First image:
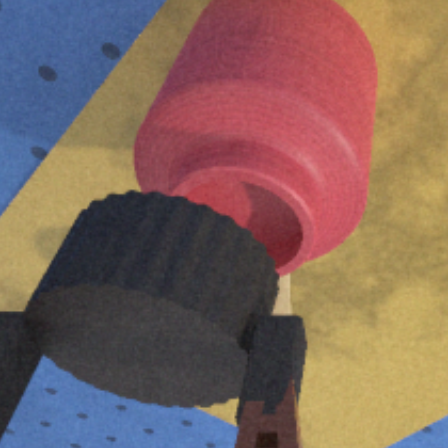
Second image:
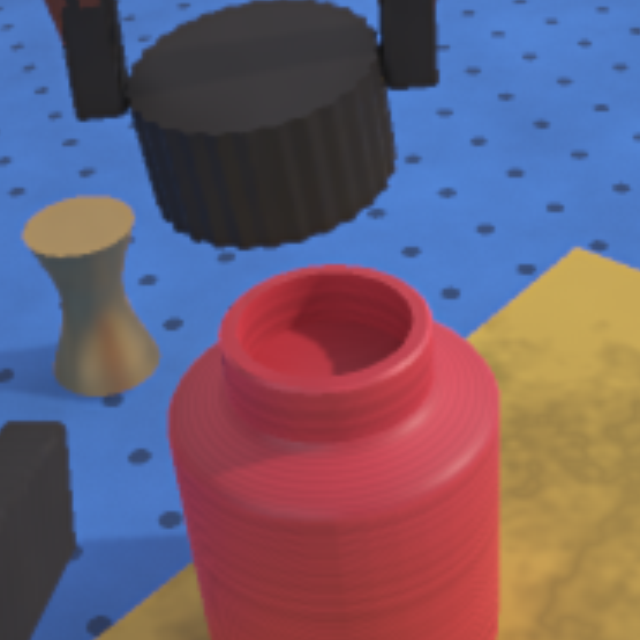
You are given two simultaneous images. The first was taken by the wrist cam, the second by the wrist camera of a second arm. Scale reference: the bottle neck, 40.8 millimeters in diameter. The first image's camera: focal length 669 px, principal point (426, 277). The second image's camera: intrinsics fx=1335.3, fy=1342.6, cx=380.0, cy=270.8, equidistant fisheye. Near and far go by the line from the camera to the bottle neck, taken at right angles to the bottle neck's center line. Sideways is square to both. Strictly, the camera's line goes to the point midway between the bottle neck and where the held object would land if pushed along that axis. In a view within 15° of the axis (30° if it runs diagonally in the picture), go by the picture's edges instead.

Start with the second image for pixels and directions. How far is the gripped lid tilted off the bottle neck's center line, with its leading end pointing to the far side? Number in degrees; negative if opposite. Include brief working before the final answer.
If it were straight, the gripped lid would be seen about 61° from end-on
It's seen about 56° from end-on
Its tail end leans 61 - 56 = 5° to the near side, so its leading end points to the far side
So: 5

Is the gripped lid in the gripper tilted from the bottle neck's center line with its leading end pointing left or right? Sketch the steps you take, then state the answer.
Leading end at (275, 172)
20 mm back along its center line: (255, 81)
If it were straight, that would be at (264, 74)
The difference has a component of 10.1 px left
At about 5.59 px/mm, that's 10.1 / 5.59 = 1.8 mm
Its tail end leans asin(1.8 / 20) = 5° that way, so its leading end points right
So: right

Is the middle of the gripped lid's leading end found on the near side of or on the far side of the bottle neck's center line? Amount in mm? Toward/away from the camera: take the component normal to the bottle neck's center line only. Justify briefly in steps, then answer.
The second image: leading end at (275, 172), bottle neck at (324, 322)
The first image: leading end at (179, 264), bottle neck at (240, 230)
Let g be the gap along the axis, d the offset away from the second image's camera, and s the offset to the right in the second image
s ≈ -6.4 mm
In the second image it looks 28.6 mm out along the axis: 0.81 g + 0.58 d + 0.01 s = 28.6
In the first image it looks 11.2 mm out along the axis: 0.69 g - 0.67 d - 0.27 s = 11.2
Solving: g = 26.2 mm, d = 12.8 mm
So: far side, 12.8 mm

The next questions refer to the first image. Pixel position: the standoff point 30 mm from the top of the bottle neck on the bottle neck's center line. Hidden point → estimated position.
(216, 313)

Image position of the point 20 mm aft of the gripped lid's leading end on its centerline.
(149, 336)

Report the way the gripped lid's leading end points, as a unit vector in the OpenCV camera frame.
[0.09, -0.77, 0.63]

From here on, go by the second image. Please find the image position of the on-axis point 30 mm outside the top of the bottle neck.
(311, 184)

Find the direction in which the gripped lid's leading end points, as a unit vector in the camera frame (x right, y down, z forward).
[0.13, 0.76, 0.63]

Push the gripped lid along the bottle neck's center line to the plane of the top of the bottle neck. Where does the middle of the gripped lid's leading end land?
(287, 288)

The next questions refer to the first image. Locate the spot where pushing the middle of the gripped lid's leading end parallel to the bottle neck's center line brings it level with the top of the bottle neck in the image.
(205, 192)
